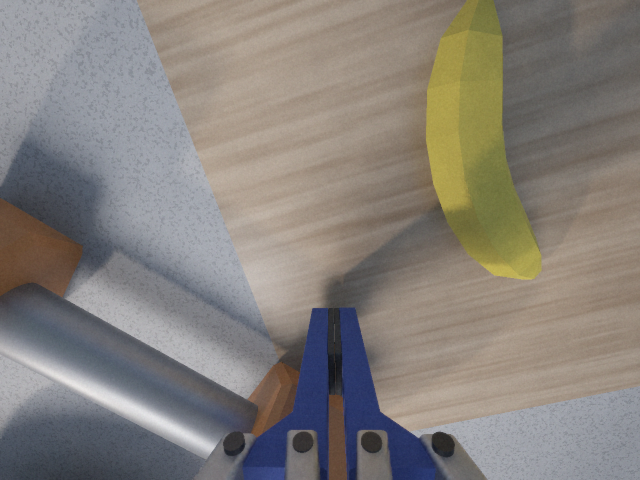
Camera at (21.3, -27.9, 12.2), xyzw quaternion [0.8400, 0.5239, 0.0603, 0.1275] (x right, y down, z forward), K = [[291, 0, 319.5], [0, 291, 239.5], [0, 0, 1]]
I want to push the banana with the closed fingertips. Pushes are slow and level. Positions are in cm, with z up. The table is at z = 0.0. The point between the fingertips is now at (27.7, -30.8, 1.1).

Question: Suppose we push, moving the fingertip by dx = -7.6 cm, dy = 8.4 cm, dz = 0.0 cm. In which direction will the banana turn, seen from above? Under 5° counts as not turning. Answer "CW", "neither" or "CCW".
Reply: CW

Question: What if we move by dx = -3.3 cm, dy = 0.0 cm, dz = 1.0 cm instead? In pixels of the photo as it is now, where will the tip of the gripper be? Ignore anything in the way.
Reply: (296, 270)
